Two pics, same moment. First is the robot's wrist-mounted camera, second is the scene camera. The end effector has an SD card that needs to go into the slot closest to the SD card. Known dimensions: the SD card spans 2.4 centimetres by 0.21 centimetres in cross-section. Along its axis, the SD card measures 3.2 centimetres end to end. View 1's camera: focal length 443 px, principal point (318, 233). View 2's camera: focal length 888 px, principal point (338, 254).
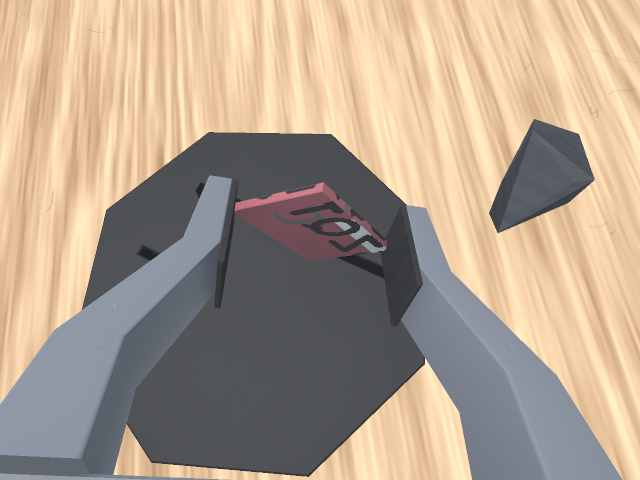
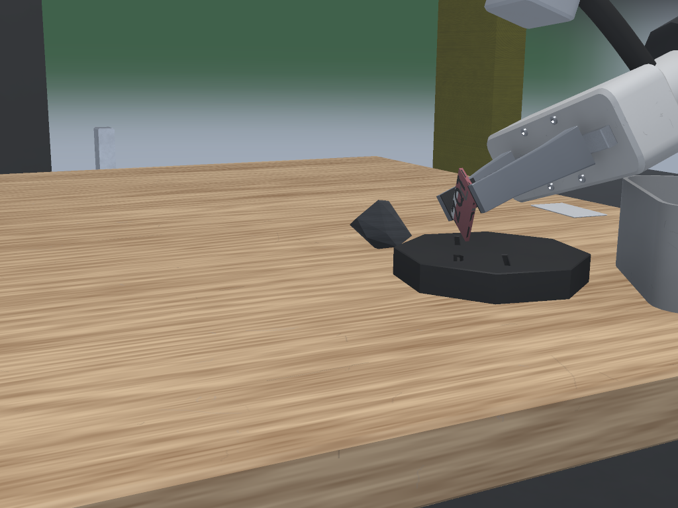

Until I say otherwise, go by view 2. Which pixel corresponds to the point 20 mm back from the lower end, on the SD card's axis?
(465, 198)

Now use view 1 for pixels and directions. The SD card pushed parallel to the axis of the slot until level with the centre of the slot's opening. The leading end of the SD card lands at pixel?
(348, 260)

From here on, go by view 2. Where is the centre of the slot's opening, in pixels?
(457, 240)

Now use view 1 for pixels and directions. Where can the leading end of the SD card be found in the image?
(347, 252)

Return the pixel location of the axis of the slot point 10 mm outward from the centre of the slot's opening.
(349, 246)

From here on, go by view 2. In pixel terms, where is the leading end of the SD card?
(459, 227)

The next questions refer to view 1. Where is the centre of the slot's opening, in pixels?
(349, 257)

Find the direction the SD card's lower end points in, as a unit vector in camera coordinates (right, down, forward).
[0.53, 0.39, 0.75]

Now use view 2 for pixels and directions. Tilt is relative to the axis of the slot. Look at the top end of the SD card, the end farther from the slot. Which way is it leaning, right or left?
Right

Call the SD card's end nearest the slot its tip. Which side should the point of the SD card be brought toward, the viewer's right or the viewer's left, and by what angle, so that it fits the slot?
The viewer's right, 7°

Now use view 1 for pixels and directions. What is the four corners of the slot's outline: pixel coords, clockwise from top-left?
(312, 235), (392, 271), (388, 279), (308, 243)

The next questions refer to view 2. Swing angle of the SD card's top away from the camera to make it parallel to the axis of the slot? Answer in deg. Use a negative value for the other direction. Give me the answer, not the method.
28

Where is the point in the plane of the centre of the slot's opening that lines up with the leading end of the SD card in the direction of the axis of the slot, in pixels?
(458, 240)

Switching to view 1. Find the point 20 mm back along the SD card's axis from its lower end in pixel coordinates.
(305, 221)

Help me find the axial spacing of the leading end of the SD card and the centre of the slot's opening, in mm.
7.3

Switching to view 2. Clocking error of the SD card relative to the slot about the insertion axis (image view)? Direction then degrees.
CCW 22 deg

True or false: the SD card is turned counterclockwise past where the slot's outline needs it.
True

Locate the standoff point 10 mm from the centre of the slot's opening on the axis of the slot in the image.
(457, 222)

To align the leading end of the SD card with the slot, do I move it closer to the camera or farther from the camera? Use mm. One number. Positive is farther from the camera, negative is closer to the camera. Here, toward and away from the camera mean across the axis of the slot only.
0.0

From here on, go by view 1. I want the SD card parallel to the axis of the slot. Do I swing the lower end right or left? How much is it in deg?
28° left

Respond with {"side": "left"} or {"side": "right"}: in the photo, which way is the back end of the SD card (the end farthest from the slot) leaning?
{"side": "left"}
